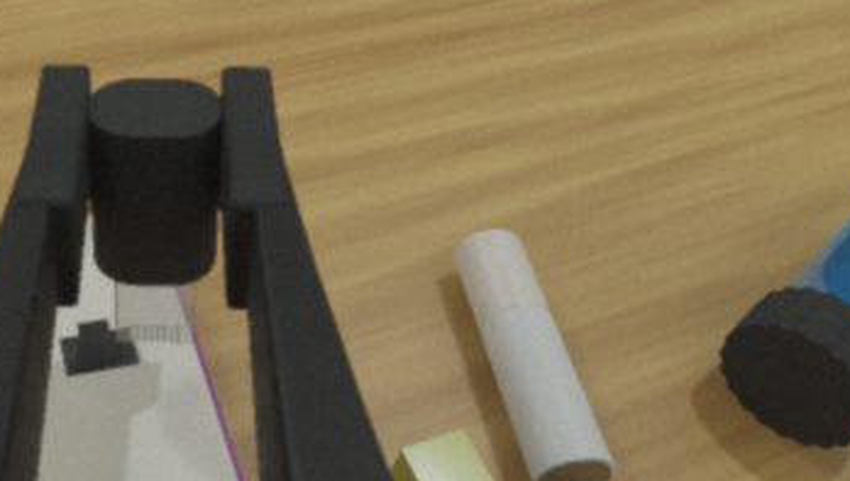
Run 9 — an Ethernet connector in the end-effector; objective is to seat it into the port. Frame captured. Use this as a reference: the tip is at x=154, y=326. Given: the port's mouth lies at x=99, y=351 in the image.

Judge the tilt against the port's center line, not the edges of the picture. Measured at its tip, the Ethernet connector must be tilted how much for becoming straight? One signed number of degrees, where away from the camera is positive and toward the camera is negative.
+7°
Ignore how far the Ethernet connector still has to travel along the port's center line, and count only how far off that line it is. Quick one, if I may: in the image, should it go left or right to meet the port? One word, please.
left
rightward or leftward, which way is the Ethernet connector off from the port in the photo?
rightward
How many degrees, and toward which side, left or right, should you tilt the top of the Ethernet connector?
7 degrees, right
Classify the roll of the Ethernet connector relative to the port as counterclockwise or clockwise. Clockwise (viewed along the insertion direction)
clockwise
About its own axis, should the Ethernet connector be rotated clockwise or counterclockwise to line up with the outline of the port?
counterclockwise
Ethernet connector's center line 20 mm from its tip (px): x=154, y=230
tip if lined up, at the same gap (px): x=103, y=318
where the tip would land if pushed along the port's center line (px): x=148, y=358
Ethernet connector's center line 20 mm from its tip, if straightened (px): x=170, y=244
